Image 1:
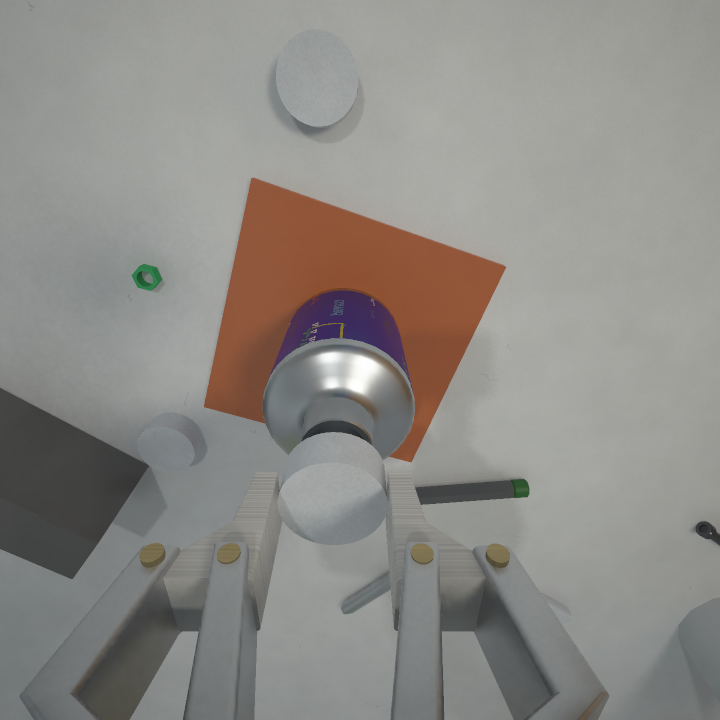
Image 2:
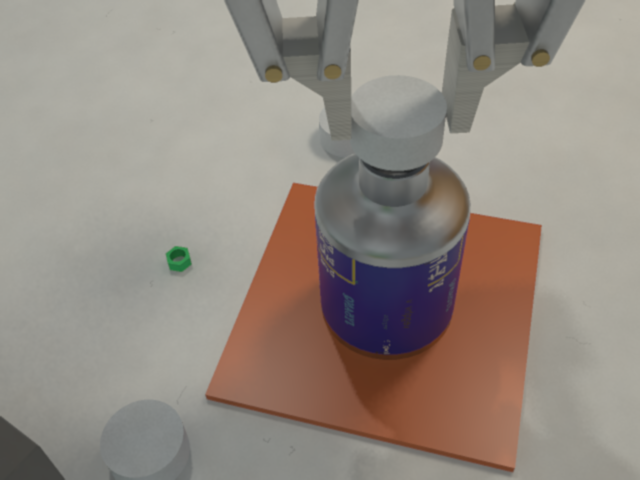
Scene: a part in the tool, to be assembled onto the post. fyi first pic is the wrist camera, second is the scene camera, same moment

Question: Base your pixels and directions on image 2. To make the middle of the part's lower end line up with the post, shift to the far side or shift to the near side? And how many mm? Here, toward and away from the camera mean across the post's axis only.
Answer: Far side, 1.5 mm

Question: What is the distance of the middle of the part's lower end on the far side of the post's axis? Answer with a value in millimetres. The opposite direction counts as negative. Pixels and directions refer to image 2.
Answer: -1.5
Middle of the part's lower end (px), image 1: [335, 472]
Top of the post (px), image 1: [336, 450]
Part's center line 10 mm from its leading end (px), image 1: [333, 498]
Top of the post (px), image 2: [394, 154]
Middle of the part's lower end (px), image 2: [396, 138]
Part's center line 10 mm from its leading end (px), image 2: [397, 112]
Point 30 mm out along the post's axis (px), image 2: [398, 76]
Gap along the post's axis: 8.1 mm
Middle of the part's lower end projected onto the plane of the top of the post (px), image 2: [395, 157]
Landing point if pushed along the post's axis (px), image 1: [336, 454]
